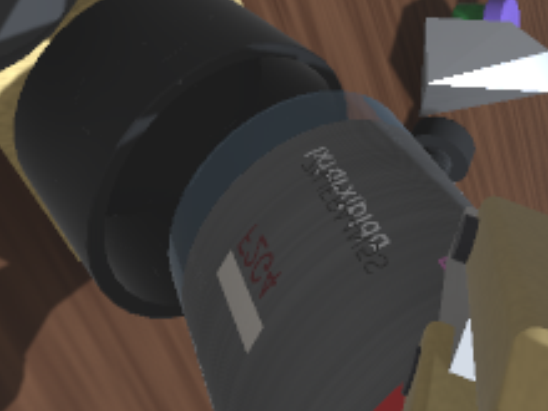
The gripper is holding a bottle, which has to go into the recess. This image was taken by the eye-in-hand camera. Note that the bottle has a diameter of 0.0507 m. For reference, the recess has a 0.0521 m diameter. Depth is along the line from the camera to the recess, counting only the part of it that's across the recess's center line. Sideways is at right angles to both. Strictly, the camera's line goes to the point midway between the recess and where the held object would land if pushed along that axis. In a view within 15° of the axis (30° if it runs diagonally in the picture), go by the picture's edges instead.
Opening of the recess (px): [235, 177]
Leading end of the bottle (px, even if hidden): [297, 201]
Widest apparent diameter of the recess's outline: 289 px
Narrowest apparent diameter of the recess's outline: 182 px
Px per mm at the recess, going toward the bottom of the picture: 5.5
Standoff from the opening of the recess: 11.8 mm
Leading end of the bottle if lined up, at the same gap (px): [264, 206]
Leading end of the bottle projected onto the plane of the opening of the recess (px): [267, 173]

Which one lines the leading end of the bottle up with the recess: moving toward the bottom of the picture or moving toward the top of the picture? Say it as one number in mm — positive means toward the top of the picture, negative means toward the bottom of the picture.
-4.6

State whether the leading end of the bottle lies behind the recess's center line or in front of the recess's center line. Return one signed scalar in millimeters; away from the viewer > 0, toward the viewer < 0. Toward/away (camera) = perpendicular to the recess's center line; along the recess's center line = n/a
6.4

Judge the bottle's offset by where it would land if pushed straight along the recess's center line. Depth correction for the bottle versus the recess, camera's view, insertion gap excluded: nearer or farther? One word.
nearer

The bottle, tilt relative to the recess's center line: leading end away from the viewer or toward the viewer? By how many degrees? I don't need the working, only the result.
Away, 7 degrees

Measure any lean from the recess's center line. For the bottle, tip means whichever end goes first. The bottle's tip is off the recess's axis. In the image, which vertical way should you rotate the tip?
Down

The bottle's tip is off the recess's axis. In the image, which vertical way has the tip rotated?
Up
